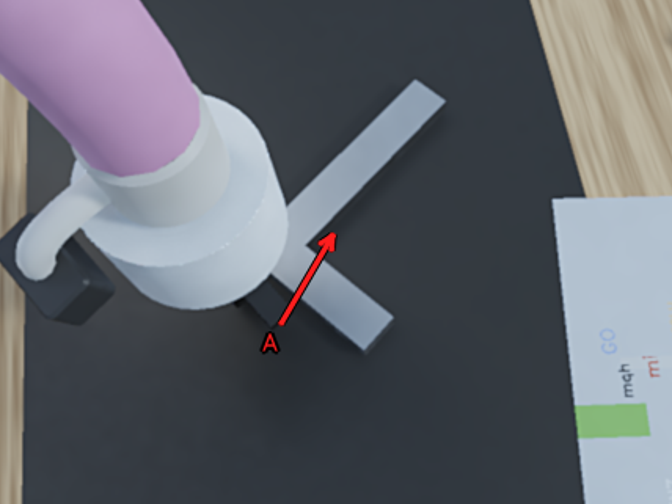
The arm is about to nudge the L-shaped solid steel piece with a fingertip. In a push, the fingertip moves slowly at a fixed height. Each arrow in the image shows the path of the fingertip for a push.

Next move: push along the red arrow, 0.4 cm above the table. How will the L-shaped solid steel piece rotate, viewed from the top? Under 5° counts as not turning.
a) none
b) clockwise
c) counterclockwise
a

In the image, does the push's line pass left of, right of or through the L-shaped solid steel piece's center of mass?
Through it

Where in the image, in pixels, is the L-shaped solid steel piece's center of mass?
(345, 213)

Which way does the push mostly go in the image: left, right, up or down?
up

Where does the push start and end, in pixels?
From (281, 323) to (332, 235)
